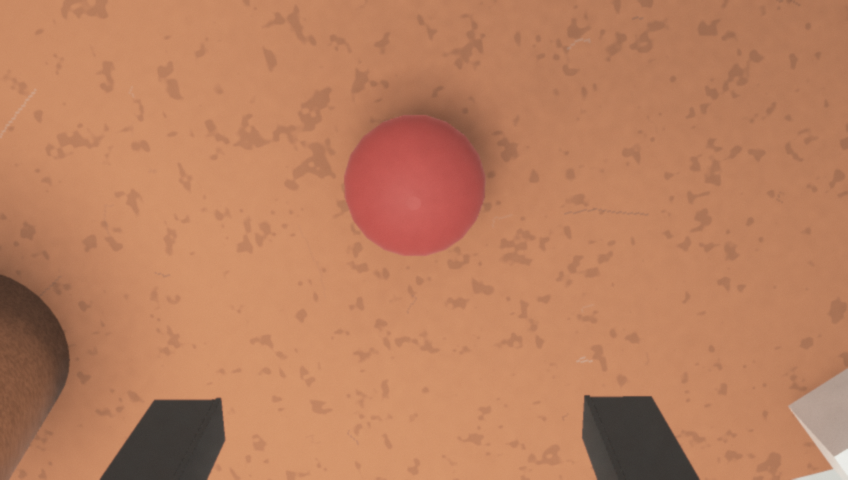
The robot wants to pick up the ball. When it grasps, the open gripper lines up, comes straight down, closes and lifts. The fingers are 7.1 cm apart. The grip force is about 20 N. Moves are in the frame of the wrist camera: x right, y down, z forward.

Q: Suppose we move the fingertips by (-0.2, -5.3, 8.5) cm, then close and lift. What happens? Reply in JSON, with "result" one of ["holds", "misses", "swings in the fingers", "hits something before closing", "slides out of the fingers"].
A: {"result": "holds"}
